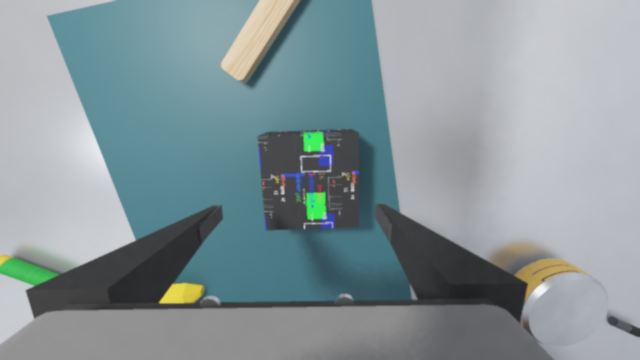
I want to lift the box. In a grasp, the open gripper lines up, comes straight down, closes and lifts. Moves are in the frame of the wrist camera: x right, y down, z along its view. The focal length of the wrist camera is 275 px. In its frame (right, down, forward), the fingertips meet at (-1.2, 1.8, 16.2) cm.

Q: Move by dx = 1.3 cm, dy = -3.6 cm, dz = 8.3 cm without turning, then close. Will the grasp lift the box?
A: No.

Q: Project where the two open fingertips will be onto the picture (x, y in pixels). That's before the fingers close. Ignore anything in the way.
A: (270, 160) and (371, 159)

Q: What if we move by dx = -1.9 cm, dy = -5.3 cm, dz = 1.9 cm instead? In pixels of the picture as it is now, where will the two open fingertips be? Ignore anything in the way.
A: (204, 128) and (340, 127)

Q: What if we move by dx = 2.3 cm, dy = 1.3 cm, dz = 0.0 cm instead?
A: (261, 233) and (413, 231)

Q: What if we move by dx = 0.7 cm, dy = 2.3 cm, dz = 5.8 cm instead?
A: (257, 232) and (369, 231)

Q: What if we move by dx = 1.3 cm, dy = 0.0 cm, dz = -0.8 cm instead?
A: (239, 213) and (400, 212)
